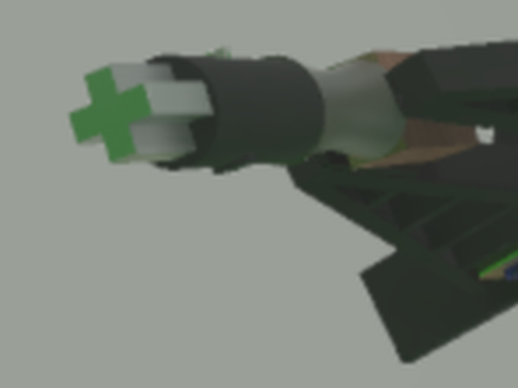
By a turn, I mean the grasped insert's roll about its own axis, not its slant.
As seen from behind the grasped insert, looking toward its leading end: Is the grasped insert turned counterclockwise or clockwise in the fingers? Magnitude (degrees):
counterclockwise, 12°
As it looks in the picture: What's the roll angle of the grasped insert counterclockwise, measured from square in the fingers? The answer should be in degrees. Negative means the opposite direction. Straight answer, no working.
-12
